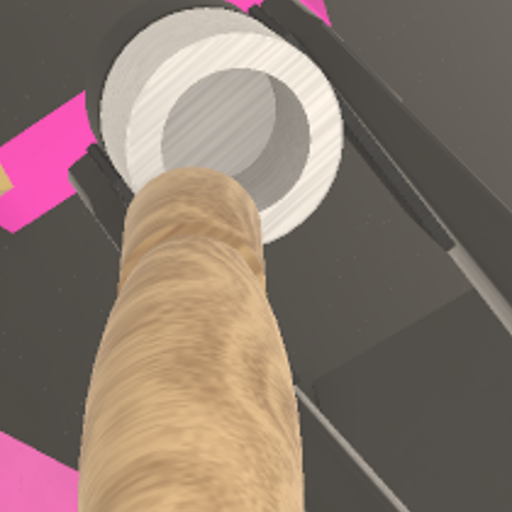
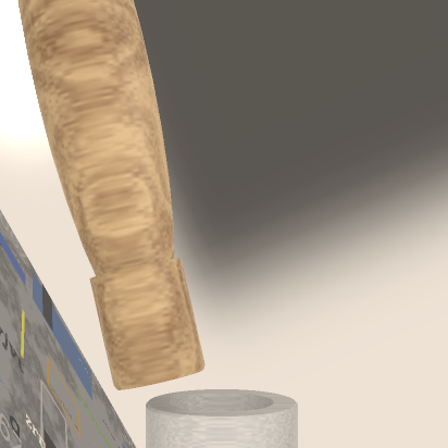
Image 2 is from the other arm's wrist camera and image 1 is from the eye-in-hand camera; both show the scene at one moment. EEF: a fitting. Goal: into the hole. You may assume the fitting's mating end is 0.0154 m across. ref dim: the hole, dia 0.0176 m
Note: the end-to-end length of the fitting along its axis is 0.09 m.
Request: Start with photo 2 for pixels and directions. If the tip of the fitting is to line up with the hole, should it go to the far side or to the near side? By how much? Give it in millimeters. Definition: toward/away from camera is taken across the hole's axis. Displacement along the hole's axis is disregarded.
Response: 2.5 mm to the far side

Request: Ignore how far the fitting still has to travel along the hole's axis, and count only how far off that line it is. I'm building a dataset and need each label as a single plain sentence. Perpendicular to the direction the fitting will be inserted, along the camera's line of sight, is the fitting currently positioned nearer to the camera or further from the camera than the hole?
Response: It is positioned nearer to the camera.

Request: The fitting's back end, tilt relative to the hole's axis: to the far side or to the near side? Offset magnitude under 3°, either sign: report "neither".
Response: Far side

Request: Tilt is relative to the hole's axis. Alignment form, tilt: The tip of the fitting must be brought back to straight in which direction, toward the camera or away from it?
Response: The tip must be brought back 5° away from the camera.
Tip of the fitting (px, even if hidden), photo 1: (192, 229)
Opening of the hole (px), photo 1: (236, 143)
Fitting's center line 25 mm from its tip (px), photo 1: (192, 317)
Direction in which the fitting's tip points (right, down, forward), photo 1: [-0.01, -0.29, 0.96]
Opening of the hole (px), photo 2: (221, 401)
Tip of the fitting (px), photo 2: (160, 379)
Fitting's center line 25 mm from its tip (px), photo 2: (127, 231)
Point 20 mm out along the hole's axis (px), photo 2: (221, 282)
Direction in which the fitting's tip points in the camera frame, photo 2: [0.22, 0.98, -0.02]
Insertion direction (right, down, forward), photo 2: [0.00, 1.00, 0.06]
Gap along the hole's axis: 4.2 mm
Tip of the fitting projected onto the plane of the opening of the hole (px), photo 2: (160, 404)
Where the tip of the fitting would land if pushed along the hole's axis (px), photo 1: (184, 218)

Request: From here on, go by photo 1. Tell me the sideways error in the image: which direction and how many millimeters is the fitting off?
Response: Left, 6.1 mm

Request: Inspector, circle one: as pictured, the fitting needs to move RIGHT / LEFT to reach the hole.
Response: Right
